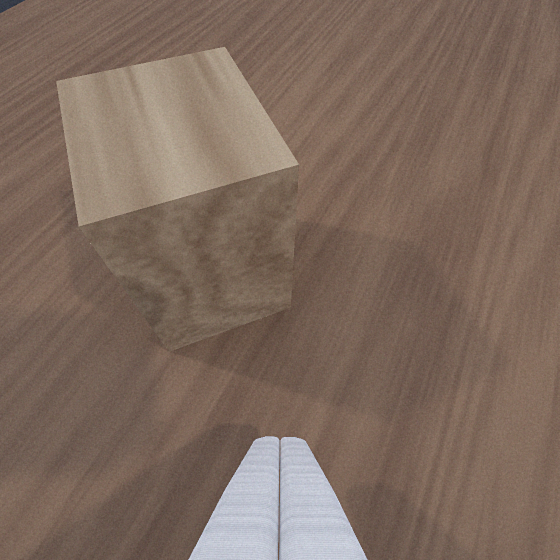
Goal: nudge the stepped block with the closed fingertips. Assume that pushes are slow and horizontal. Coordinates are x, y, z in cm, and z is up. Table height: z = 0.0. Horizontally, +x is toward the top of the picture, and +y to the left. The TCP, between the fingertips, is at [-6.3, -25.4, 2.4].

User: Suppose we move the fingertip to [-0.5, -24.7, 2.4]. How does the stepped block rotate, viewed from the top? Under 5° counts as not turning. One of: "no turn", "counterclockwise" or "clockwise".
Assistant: counterclockwise

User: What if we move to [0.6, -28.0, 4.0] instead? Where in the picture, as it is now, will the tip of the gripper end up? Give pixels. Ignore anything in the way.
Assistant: [362, 198]

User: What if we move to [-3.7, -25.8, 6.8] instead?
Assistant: [300, 261]
